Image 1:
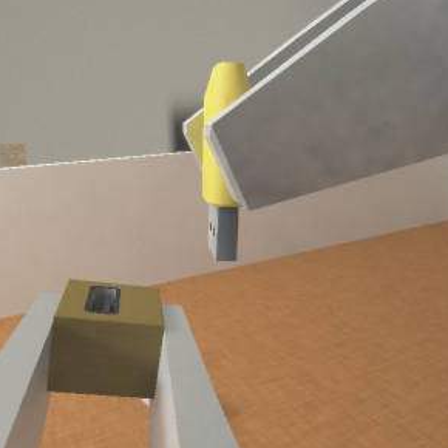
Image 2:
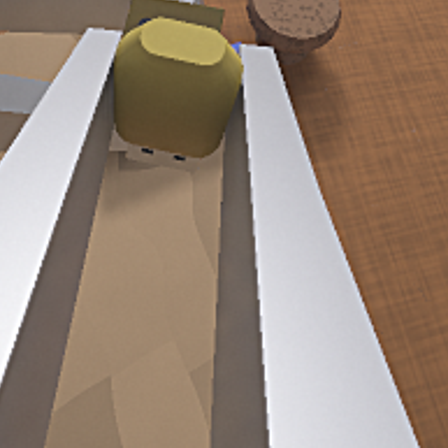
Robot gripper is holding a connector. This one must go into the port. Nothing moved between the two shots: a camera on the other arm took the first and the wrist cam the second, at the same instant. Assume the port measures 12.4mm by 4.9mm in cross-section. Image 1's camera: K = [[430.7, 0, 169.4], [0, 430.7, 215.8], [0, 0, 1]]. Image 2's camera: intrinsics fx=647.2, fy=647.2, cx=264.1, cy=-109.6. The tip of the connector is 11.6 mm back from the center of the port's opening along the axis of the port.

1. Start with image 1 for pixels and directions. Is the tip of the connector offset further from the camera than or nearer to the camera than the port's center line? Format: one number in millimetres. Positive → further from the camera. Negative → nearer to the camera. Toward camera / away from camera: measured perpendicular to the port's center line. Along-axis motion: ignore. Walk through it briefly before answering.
Image 1: tip at [221, 254], port at [103, 299]
Image 2: tip at [164, 153], port at [170, 38]
Let g be the gap along the axis, d the offset away from image 1's camera, and s the offset to the right in image 1
s ≈ 24.0 mm
In image 1 it looks 11.9 mm out along the axis: 0.92 g + 0.39 d - 0.05 s = 11.9
In image 2 it looks 0.8 mm across the axis (right is positive): 0.97 d - 0.24 s = 0.8
Solving: g = 11.4 mm, d = 6.8 mm
=> +6.8
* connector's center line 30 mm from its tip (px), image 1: [226, 114]
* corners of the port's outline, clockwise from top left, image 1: [94, 287], [116, 289], [113, 312], [88, 310]
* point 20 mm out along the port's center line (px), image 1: [114, 206]
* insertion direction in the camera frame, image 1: [-0.14, 0.97, 0.20]
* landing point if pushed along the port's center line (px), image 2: [163, 167]
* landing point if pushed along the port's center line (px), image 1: [213, 302]
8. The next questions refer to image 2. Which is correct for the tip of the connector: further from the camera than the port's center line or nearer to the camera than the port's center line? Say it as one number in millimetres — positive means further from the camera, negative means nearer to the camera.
-24.8
